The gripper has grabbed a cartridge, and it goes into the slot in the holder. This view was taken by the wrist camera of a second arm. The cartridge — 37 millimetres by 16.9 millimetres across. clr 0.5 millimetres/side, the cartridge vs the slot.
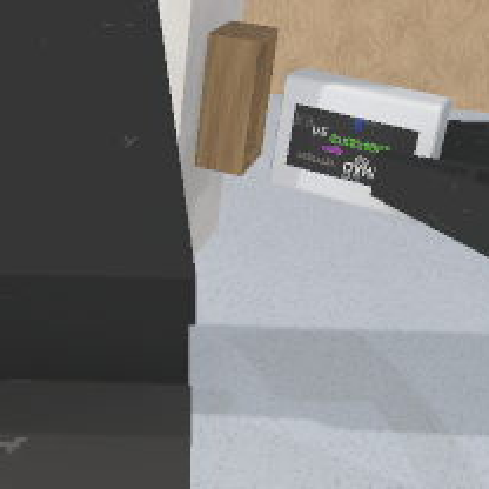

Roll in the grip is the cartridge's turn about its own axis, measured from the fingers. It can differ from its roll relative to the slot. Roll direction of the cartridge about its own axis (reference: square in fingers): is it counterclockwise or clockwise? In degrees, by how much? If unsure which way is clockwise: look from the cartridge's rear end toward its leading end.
clockwise, 12°
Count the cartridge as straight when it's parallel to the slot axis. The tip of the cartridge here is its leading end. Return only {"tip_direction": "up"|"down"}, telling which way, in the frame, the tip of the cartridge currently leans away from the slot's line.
{"tip_direction": "up"}
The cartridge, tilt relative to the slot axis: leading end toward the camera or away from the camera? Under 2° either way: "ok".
away
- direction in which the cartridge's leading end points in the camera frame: [-0.88, -0.24, 0.40]
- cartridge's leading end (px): (285, 125)
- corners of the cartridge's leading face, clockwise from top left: (285, 75), (301, 68), (284, 171), (268, 183)
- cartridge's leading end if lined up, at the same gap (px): (291, 107)
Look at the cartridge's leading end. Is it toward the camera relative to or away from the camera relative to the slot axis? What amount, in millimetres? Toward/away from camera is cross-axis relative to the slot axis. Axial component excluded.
Hard to tell from this view: probably between 7.0 mm toward and 8.0 mm away. A closer look or another angle would help.
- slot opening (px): (260, 101)
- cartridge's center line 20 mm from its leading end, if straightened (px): (346, 137)
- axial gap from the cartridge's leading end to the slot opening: 10.6 mm
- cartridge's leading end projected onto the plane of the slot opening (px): (253, 119)
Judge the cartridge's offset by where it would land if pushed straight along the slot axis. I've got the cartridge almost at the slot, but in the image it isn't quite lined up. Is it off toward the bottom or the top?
bottom
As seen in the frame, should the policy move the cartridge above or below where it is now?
Above
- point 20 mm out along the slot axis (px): (319, 112)
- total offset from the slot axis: 7.4 mm
